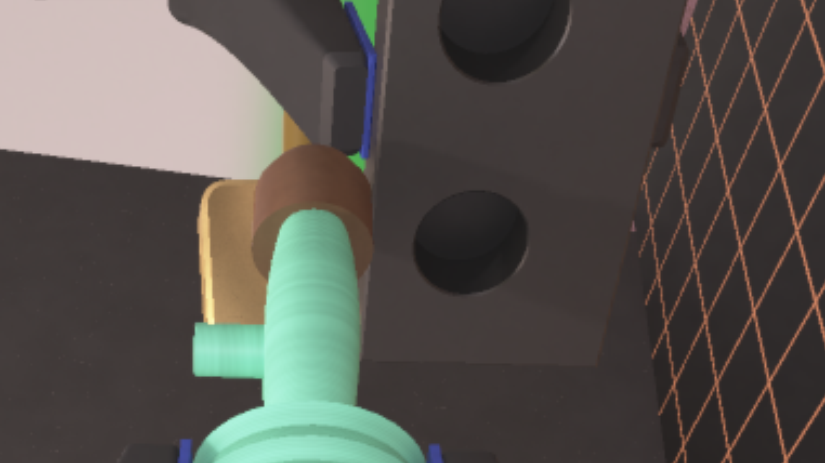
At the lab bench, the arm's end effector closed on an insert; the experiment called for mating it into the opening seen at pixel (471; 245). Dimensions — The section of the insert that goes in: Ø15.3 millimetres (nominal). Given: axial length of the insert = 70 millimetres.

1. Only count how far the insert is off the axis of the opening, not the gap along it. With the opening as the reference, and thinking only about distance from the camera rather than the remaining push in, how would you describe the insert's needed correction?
Further from the camera

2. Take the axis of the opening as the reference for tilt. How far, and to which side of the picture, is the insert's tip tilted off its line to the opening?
4° to the right

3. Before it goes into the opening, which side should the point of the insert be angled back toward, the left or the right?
It should be angled back toward the left.

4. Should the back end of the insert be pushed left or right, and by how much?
Right, 4°

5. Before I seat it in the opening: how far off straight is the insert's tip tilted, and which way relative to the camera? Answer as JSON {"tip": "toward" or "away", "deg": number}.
{"tip": "toward", "deg": 13}

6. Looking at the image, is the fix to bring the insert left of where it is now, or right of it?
The fix is to bring it right.

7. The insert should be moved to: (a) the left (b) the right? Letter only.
b

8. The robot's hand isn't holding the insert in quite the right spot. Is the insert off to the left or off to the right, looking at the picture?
It's off to the left.
